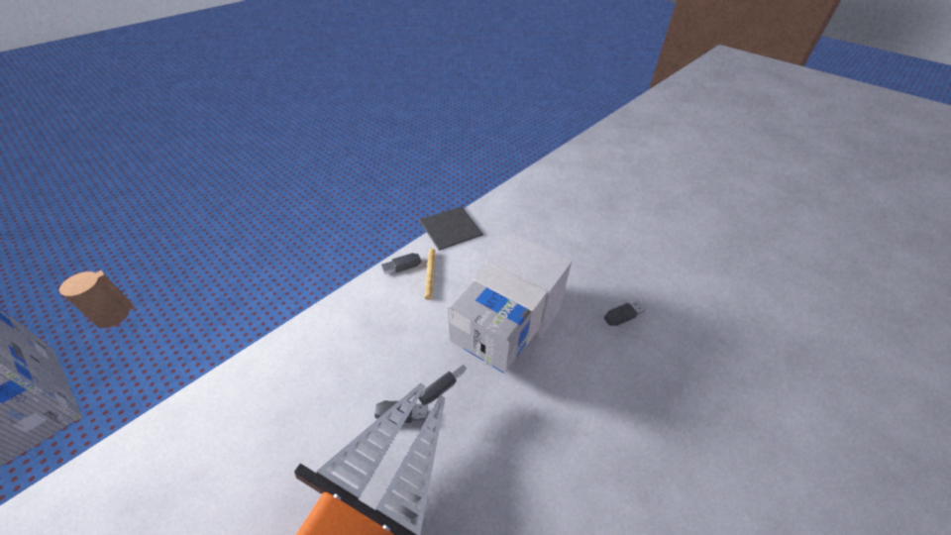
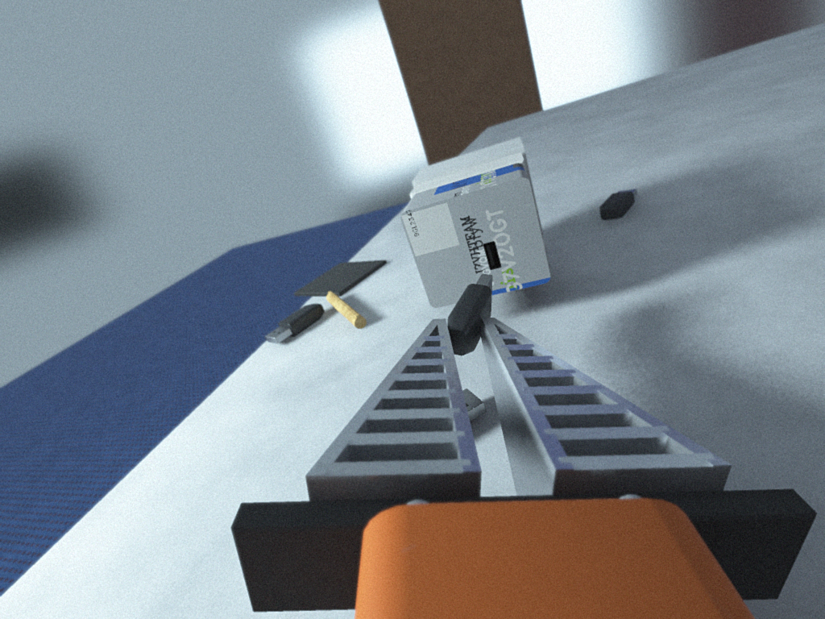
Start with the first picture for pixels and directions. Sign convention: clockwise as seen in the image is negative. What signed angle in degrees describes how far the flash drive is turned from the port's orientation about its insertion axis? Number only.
-17
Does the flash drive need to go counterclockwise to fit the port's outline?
Yes
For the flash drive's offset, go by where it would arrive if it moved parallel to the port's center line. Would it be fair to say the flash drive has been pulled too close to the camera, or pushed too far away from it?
pushed
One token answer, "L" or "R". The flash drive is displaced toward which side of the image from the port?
L
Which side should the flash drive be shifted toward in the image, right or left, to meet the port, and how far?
Right, 2 mm
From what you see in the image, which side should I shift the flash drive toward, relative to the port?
The right
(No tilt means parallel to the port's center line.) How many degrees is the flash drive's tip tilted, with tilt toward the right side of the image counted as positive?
13°
